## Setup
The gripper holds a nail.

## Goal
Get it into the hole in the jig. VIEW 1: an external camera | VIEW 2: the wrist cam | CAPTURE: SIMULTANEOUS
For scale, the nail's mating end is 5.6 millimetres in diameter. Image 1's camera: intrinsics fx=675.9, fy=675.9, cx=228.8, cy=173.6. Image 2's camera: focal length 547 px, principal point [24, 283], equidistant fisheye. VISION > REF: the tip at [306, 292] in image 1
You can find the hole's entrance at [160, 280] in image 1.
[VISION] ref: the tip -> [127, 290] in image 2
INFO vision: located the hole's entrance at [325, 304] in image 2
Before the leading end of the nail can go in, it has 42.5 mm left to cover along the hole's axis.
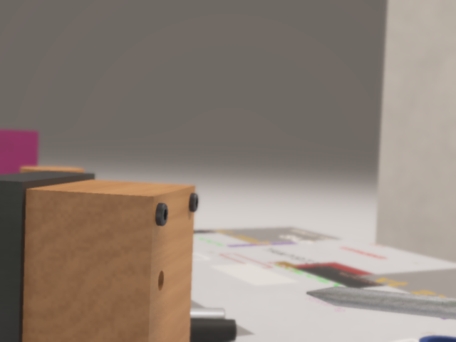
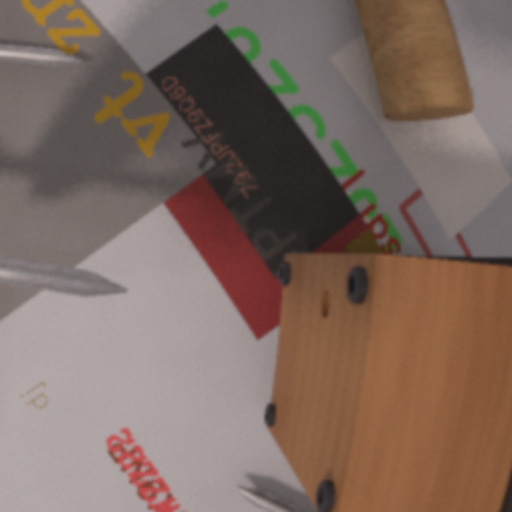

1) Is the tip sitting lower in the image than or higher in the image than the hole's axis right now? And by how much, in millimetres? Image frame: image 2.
0.0 mm

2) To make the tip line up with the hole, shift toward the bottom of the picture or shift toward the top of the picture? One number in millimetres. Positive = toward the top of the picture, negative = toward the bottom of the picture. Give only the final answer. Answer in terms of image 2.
0.0
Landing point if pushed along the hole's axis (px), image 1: [160, 280]
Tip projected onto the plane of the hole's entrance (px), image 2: [325, 303]
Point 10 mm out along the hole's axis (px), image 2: [281, 301]
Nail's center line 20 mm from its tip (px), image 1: [378, 300]
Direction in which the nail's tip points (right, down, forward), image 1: [-0.96, -0.06, 0.28]

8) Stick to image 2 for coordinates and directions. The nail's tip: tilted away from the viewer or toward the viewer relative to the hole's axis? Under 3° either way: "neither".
neither
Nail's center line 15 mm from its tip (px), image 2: [57, 278]

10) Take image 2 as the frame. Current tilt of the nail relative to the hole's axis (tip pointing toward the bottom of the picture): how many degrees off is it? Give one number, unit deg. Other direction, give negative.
6
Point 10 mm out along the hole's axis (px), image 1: [194, 283]

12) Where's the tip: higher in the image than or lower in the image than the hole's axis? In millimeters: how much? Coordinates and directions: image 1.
Lower, 0.1 mm

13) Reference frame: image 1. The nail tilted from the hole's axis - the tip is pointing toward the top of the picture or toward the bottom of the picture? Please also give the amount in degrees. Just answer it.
Up, 1°

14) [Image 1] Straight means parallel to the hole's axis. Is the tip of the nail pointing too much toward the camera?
No

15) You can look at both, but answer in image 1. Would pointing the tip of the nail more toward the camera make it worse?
No
